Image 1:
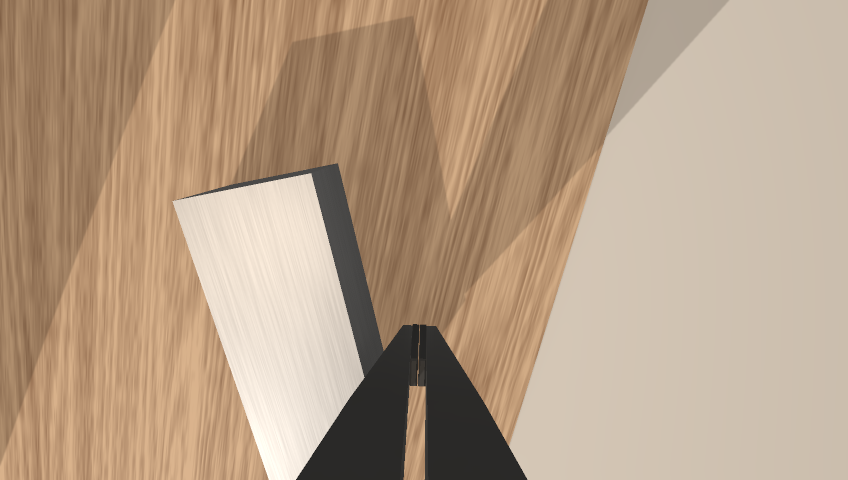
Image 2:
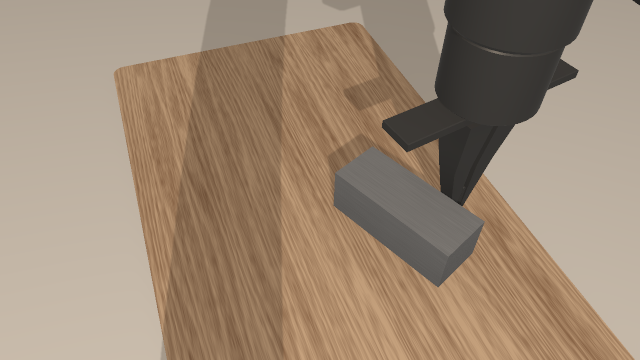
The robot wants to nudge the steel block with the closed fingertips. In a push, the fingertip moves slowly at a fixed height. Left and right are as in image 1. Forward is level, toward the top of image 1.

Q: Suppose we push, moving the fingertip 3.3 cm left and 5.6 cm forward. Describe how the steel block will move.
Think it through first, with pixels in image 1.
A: The push goes from (419, 335) to (315, 175).
In image 1, it goes mostly up.
The center of mass is at (305, 320). Projected to the push's height, it's at (312, 311).
The push's line passes right of the center of mass.
Pushing up, right of the center of mass, turns it counterclockwise.
Answer: It slides, and turns counterclockwise by about 15° (seen from above).

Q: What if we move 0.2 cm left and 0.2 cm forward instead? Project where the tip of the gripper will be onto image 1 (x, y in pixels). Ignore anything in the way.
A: (413, 331)
